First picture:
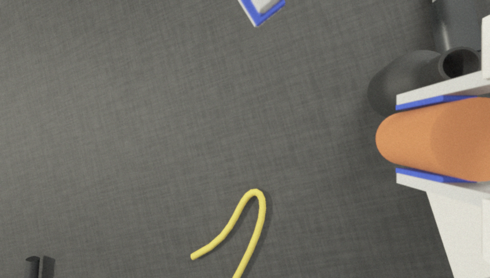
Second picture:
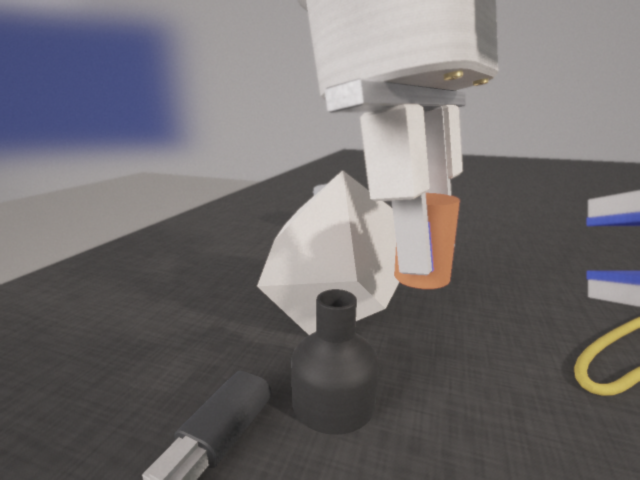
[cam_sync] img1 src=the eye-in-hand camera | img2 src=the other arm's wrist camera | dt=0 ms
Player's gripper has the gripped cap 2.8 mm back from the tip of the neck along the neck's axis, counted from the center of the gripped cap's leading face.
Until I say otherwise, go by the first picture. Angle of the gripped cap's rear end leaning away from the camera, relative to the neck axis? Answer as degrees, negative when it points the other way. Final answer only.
1.7
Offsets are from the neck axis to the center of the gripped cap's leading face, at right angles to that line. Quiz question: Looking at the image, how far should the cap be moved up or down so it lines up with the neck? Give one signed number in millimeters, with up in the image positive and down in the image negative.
+22.8 mm
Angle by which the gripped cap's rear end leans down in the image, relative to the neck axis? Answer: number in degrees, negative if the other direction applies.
1.0
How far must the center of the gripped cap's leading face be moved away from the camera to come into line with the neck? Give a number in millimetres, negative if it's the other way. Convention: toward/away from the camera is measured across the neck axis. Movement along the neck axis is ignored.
27.6
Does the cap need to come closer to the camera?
No.
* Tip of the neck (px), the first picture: (460, 64)
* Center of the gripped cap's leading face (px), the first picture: (404, 138)
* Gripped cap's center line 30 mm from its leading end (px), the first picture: (473, 139)
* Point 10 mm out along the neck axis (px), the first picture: (484, 54)
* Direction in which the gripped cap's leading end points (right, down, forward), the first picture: [0.17, -0.01, 0.99]
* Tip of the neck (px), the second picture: (336, 298)
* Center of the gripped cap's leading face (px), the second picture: (421, 277)
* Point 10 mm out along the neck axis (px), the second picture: (337, 273)
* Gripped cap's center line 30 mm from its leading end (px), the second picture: (428, 201)
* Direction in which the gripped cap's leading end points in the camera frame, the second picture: [0.01, 0.94, 0.35]
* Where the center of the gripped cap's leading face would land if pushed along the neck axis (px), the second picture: (420, 283)
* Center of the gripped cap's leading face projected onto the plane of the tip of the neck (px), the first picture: (400, 138)
